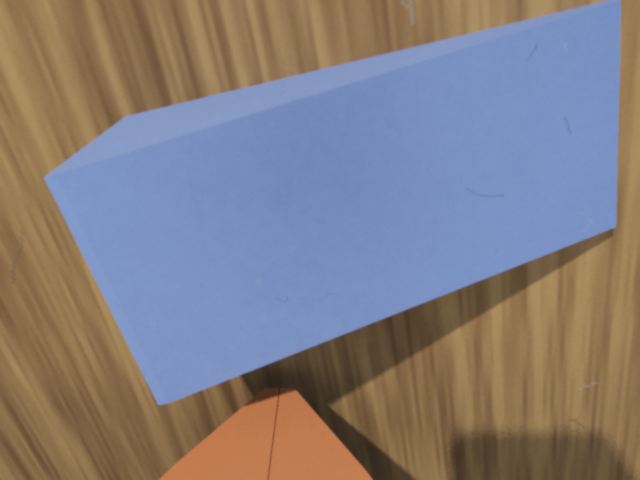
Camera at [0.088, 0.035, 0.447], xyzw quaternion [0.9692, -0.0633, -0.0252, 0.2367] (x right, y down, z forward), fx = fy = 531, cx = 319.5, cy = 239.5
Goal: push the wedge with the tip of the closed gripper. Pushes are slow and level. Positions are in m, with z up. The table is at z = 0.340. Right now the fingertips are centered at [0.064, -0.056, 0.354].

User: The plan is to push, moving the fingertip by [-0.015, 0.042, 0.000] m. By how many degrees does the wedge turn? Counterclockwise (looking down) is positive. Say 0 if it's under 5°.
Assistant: -27

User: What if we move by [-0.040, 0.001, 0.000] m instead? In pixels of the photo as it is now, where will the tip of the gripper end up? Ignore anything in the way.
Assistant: [117, 418]
